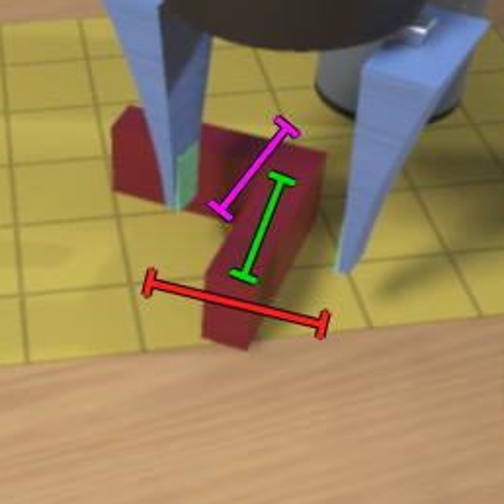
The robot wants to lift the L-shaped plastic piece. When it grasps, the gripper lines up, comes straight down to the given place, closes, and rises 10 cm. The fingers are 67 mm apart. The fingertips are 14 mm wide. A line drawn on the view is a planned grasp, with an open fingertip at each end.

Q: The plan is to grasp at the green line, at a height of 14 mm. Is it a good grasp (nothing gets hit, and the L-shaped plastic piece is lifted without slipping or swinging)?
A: No.
